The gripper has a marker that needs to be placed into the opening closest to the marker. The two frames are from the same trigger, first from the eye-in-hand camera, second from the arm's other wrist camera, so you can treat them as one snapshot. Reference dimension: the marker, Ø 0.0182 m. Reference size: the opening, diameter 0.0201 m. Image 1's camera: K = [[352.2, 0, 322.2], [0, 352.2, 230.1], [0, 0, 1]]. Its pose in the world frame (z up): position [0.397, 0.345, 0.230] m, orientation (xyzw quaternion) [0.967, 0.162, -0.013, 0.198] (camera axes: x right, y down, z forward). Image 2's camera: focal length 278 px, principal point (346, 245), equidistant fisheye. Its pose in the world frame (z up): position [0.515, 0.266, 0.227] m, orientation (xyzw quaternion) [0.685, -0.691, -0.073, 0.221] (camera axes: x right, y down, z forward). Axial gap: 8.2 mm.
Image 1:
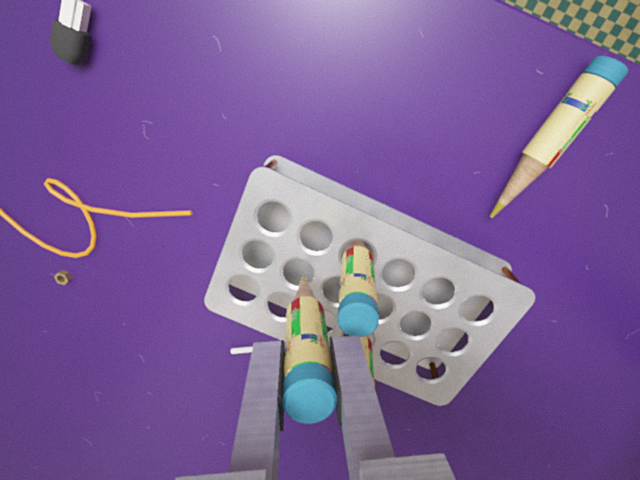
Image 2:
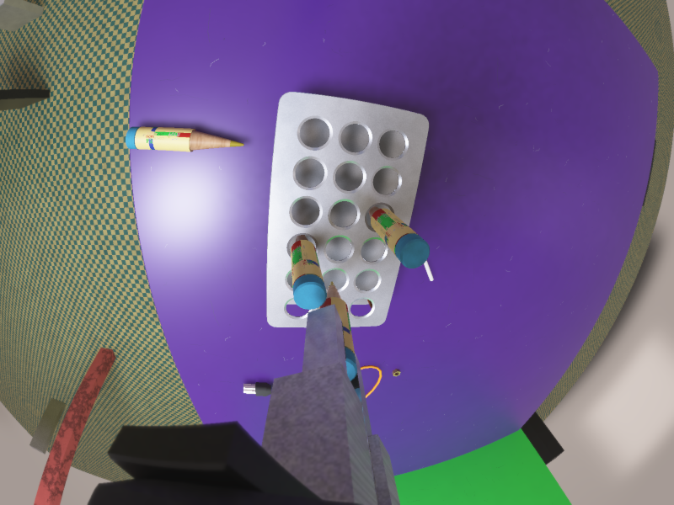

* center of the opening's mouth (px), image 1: (298, 273)
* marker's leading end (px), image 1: (303, 277)
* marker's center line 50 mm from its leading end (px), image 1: (305, 322)
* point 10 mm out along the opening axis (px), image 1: (295, 281)
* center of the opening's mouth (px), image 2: (334, 281)
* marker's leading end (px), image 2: (331, 282)
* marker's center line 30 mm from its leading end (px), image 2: (332, 301)
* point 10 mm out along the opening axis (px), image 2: (336, 287)
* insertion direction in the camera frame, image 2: [-0.21, -0.40, 0.89]
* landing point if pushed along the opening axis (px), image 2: (330, 277)
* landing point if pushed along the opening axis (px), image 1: (305, 270)

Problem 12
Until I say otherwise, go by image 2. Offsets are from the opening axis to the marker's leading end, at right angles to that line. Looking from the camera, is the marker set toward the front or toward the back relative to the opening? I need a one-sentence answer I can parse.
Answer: It is set toward the front.

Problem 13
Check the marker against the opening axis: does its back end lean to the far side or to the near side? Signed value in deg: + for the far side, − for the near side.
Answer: -9.0

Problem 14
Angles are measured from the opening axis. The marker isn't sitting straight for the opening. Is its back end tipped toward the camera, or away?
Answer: Toward

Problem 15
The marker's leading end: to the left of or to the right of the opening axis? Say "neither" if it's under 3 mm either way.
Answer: neither

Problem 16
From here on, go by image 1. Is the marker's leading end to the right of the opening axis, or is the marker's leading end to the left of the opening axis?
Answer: right

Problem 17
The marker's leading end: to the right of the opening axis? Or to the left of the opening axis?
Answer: right
